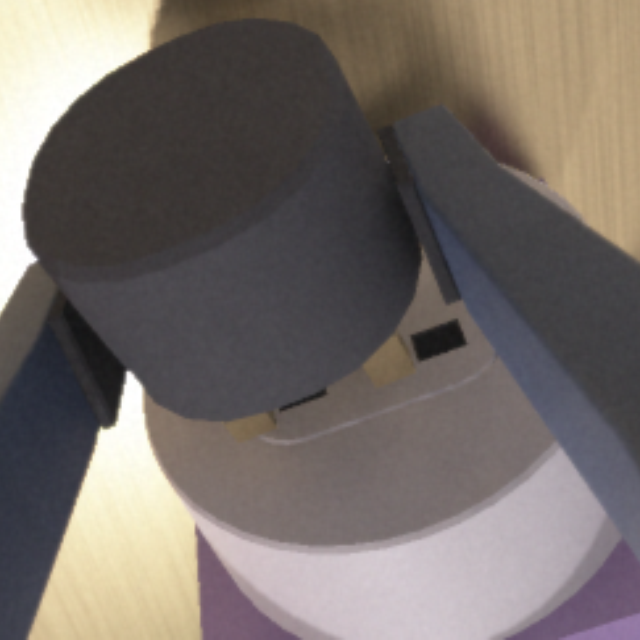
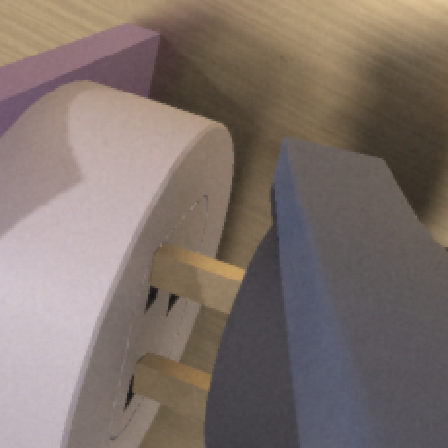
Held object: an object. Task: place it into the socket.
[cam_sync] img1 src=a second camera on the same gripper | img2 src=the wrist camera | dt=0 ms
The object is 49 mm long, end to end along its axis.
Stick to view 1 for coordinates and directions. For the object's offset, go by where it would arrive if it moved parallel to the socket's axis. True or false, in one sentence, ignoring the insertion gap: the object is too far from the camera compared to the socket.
False, it is not too far from the camera.
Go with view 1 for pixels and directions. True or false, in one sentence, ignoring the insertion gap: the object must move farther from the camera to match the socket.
True, it must move farther from the camera.
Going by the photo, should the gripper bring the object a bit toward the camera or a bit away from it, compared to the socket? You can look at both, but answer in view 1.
A bit away from the camera, 2.8 mm.
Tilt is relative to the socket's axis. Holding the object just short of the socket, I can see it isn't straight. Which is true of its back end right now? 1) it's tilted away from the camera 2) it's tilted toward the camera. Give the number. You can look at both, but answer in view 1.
2
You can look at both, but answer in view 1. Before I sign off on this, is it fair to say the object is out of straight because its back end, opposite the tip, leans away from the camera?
No
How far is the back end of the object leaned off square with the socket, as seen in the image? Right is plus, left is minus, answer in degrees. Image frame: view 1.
-4°
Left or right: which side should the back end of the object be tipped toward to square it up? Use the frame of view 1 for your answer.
Right
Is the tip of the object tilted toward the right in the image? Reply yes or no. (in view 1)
yes
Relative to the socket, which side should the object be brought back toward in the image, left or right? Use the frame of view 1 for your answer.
Right
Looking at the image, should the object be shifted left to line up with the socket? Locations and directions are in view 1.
No
